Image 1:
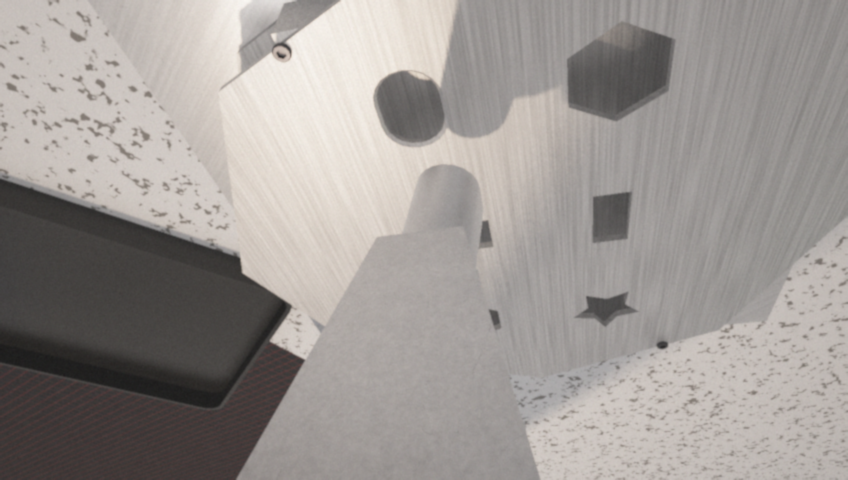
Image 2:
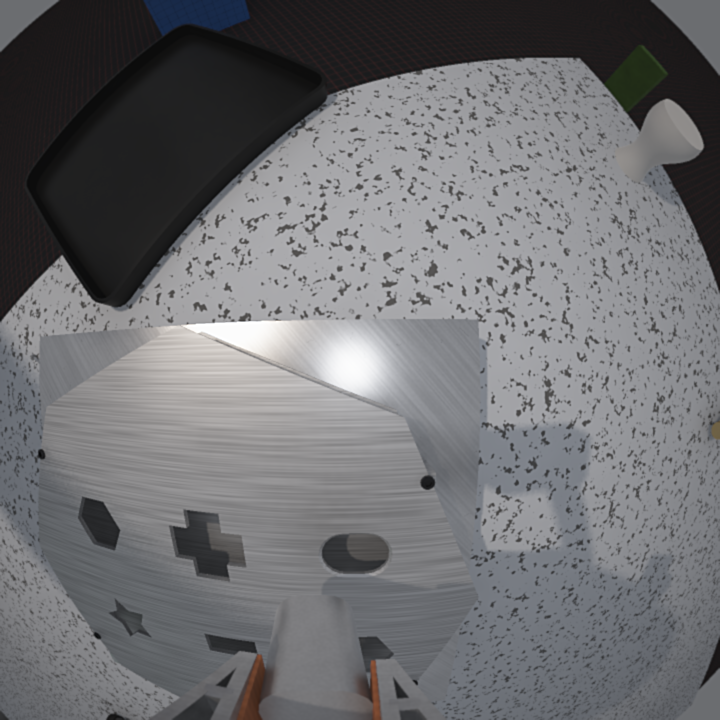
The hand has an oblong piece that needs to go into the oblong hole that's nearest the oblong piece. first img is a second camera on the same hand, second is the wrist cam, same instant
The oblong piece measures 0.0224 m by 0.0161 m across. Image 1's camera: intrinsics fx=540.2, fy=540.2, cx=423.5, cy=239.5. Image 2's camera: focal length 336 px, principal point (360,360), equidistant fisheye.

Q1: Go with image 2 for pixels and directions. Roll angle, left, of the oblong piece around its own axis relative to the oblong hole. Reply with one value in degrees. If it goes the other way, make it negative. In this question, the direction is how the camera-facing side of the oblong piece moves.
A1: -1.1
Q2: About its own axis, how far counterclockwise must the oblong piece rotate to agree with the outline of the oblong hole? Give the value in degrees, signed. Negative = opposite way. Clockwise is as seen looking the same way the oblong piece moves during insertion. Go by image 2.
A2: +1.1
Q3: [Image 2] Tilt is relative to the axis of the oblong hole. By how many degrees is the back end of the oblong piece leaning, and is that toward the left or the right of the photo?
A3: 5.0°, toward the right.
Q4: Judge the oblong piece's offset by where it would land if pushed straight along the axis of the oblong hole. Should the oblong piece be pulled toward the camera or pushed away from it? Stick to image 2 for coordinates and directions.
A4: pulled
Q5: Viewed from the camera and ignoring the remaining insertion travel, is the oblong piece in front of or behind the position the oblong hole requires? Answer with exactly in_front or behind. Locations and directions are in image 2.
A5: behind
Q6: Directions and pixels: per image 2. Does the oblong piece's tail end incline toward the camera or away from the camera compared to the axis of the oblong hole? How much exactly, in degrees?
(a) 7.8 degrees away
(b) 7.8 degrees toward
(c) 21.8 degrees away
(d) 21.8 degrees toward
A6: b
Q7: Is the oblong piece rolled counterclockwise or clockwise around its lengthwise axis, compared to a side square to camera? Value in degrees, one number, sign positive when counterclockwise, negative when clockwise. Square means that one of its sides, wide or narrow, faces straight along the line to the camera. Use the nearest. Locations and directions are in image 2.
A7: +2.7
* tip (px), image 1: (450,199)
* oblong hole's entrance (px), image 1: (411,111)
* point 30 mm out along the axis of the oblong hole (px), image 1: (405,189)
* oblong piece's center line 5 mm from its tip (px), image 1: (447,213)
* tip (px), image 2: (314,617)
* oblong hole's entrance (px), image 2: (355,556)
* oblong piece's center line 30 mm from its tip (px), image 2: (315,686)
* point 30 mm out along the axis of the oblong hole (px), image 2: (357,612)
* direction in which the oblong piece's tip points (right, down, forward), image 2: [-0.12, 0.15, 0.98]
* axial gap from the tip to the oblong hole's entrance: 23.0 mm
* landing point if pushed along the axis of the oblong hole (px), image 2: (320,575)
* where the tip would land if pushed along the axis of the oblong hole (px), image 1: (449,141)
